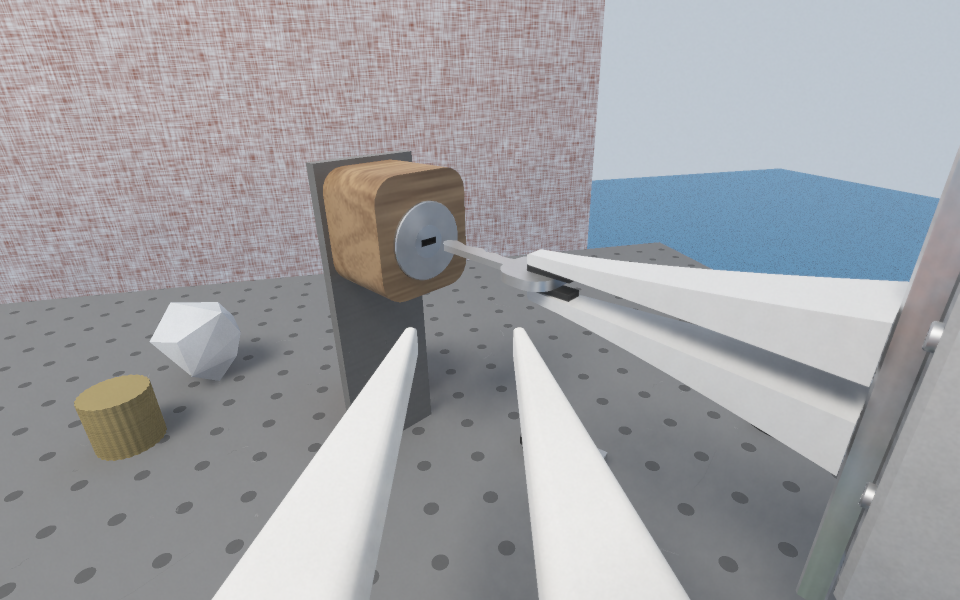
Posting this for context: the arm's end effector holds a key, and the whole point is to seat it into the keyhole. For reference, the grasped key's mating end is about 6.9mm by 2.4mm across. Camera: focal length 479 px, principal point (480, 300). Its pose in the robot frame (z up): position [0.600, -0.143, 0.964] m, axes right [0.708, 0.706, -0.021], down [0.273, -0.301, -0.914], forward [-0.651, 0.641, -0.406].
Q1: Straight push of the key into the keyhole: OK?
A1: Not yet. Shift the key 1.2 mm toward the bottom of the picture and 1.4 mm toward the viewer. Then slide it straight in.
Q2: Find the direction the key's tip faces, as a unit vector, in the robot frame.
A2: [-1.00, 0.01, 0.01]
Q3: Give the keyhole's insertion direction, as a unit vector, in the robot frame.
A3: [-1.00, 0.00, 0.00]
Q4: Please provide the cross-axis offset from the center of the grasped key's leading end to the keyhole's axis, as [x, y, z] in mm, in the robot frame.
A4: [0.0, -1.8, -0.4]
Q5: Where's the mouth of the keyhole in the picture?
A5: (428, 241)
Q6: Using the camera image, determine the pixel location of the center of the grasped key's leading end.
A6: (445, 243)
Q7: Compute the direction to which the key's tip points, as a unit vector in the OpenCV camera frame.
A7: [-0.70, -0.29, 0.65]
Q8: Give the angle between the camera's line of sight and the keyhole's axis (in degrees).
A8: 41
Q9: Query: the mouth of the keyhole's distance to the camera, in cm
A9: 18.7 cm
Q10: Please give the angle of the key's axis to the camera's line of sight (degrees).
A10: 43
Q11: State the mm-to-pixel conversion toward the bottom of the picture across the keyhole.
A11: 2.6
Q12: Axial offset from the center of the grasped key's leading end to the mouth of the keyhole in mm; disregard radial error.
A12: 8.0 mm
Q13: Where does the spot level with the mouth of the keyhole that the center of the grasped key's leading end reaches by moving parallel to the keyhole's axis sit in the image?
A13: (432, 239)
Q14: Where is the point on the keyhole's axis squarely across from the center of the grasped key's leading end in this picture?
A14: (442, 245)
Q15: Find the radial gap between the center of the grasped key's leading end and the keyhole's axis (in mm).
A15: 1.8
